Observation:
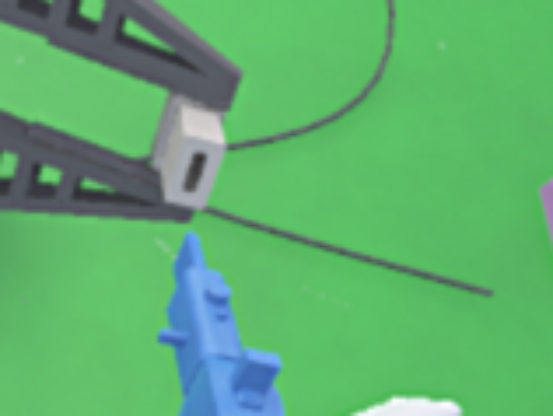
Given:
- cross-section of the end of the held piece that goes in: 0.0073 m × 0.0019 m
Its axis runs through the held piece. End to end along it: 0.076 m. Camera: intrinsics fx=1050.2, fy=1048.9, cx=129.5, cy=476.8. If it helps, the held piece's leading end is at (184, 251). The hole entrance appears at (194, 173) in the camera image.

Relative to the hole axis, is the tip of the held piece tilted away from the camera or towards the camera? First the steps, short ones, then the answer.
If it were straight, the held piece would be seen about 29° from end-on
It's seen about 34° from end-on
Its rear end leans 34 - 29 = 5° away from the camera, so its tip points towards the camera
So: Towards

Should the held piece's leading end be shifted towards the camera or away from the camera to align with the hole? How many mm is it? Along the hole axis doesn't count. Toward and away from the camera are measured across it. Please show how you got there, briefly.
Tip at (184, 251), hole at (194, 173)
Gap along the axis ≈ 27.2 mm
Pushed straight in, it lands at (174, 178)
Its miss has a component of 0.9 px away from the camera
Scale that way ≈ 5.12 px/mm
Offset = 0.9 / 5.12 = 0.2 mm
So: 0.2 mm towards

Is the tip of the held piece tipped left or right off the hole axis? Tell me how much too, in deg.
3° left

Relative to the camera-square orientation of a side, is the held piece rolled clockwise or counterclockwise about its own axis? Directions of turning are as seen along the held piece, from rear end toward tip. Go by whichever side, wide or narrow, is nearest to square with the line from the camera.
Clockwise
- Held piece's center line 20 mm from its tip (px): (201, 325)
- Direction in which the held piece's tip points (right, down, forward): [-0.09, -0.71, 0.70]
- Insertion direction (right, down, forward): [-0.03, -0.66, 0.75]
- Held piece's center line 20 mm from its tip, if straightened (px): (194, 317)
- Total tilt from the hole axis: 5°
